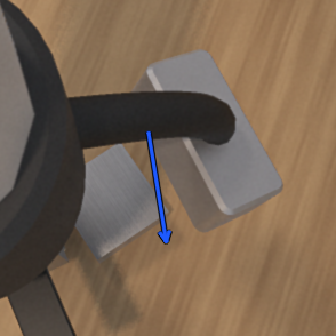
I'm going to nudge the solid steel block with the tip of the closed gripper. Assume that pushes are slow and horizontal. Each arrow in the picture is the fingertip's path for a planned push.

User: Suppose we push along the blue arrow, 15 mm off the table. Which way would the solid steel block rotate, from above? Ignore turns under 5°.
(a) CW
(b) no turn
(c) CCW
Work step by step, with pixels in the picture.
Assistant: The push goes from (148, 132) to (166, 241).
In the picture, it goes mostly down.
The center of mass is at (109, 203).
The push's line passes right of the center of mass.
Pushing down, right of the center of mass, turns it clockwise.
Answer: a
